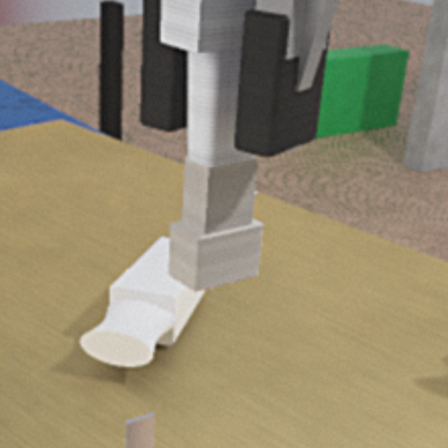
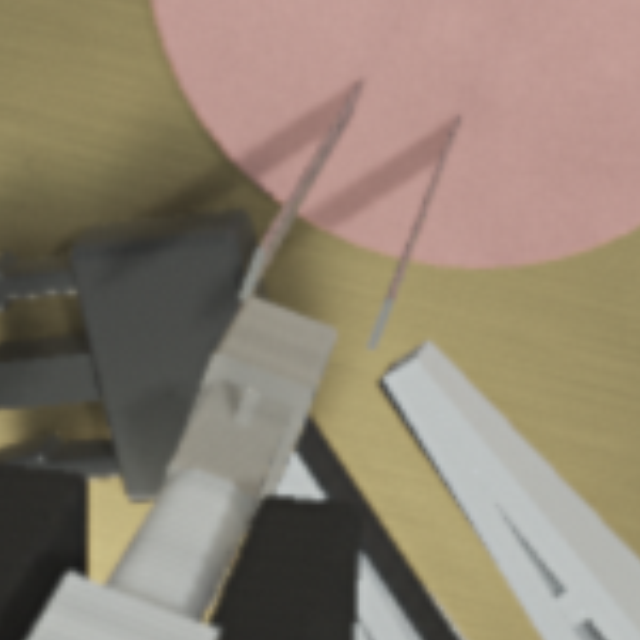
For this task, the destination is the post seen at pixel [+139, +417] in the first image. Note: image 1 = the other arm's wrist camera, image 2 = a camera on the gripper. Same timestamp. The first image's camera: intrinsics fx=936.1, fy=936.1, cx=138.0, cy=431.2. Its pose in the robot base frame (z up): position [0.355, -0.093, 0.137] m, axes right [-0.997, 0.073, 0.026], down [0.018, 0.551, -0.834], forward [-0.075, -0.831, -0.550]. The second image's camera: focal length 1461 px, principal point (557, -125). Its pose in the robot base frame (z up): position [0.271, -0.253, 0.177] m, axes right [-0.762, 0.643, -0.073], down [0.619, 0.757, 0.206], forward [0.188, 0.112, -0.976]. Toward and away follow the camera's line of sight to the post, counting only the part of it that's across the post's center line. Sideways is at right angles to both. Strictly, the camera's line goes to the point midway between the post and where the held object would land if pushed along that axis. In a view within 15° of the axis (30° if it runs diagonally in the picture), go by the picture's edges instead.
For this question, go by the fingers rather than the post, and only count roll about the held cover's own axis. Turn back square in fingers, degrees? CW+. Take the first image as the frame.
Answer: -17°
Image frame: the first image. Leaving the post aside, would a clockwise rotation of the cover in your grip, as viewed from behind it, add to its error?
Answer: Yes
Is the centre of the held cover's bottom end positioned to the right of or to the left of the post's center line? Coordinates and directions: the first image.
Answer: right
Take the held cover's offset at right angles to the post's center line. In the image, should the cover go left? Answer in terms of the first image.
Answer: Yes
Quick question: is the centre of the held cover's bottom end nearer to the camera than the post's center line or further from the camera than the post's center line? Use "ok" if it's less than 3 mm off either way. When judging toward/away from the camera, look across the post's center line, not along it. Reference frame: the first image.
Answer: ok
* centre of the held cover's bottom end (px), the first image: (213, 276)
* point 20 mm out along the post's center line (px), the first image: (143, 312)
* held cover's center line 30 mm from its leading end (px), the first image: (227, 74)
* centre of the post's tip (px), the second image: (252, 275)
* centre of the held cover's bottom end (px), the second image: (268, 379)
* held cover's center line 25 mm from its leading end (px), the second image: (156, 608)
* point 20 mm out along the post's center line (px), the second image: (184, 390)
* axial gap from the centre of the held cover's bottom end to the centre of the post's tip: 27.0 mm
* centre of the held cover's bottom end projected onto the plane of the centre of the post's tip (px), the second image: (344, 223)
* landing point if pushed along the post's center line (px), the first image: (201, 421)
